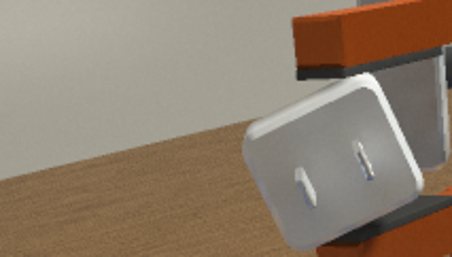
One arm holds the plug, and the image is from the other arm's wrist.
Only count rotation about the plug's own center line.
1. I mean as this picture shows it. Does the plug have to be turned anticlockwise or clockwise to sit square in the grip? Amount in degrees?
Clockwise, 20.0°
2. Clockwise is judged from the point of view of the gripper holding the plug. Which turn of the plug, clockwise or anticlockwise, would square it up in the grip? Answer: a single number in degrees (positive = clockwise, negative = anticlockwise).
-20.0
